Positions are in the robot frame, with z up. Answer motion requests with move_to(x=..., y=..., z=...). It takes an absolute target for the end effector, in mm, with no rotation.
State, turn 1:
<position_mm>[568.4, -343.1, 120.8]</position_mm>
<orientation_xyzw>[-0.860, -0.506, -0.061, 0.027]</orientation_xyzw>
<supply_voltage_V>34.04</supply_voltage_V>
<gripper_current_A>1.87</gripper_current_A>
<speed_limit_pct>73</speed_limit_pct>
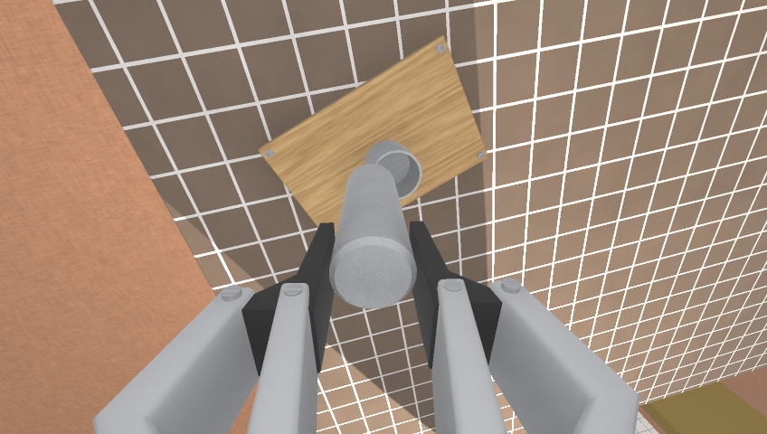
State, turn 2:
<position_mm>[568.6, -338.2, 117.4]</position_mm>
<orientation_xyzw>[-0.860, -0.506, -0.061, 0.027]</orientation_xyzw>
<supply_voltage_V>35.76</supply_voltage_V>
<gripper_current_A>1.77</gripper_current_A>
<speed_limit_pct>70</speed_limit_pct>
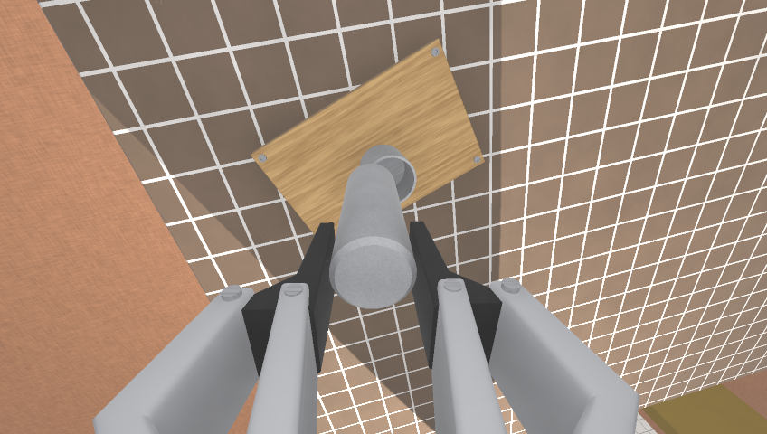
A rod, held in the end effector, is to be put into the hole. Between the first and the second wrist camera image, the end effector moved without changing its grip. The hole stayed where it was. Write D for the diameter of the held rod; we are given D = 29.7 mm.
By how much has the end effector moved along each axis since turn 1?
[0.2, 4.9, -3.4]
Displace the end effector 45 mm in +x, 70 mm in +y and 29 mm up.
move_to(x=613.6, y=-268.2, z=146.4)
